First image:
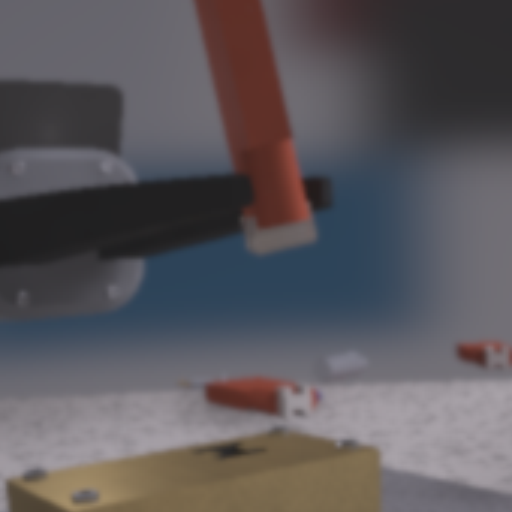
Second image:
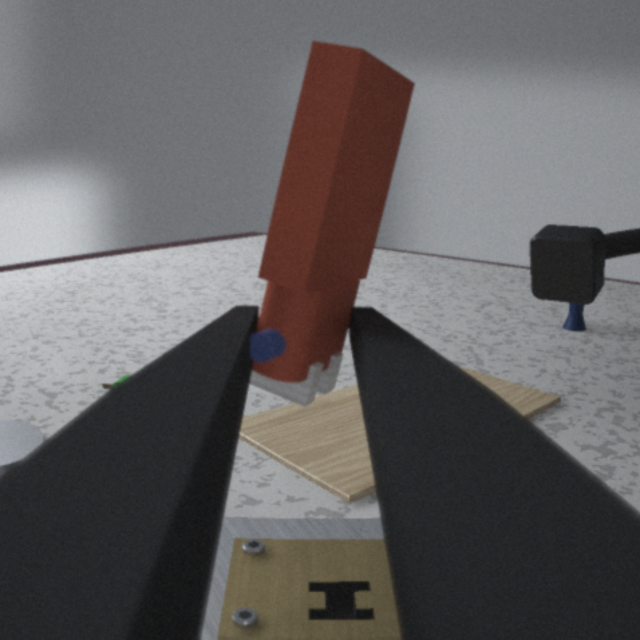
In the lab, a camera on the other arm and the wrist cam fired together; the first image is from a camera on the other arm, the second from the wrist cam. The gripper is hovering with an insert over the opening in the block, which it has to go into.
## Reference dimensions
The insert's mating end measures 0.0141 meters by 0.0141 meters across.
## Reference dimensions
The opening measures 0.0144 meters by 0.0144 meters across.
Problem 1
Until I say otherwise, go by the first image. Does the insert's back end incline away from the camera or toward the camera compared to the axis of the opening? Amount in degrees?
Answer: 7° toward
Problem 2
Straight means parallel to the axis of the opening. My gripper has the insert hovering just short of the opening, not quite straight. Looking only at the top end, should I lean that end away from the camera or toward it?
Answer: Away from the camera.
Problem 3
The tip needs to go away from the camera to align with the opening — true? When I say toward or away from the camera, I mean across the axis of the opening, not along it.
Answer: yes
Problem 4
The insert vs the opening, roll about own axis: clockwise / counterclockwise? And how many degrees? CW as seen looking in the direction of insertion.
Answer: 26° clockwise
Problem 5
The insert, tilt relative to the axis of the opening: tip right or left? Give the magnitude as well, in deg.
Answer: 11° right
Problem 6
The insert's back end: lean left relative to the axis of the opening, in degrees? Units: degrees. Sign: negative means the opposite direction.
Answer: +11
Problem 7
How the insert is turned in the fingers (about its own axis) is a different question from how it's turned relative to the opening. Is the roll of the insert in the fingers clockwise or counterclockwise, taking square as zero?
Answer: clockwise
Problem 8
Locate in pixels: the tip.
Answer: [282, 246]
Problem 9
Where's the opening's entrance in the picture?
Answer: [228, 450]
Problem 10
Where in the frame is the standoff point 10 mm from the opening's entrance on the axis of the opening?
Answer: [226, 410]
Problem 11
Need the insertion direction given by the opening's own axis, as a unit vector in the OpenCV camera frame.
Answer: [0.04, 0.98, 0.20]
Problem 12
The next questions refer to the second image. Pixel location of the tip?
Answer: [290, 387]
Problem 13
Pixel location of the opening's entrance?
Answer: [340, 600]
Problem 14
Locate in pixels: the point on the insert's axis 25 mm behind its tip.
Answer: [318, 273]
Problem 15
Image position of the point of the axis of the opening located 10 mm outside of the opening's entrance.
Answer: [341, 565]
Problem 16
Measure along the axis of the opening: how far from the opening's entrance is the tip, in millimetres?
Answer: 49 mm
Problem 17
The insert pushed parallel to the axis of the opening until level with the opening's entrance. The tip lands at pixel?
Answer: [290, 574]
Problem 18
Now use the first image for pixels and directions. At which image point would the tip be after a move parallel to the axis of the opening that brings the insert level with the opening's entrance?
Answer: [291, 448]
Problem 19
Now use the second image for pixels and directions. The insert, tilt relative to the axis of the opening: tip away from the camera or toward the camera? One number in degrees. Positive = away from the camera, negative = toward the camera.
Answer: +1
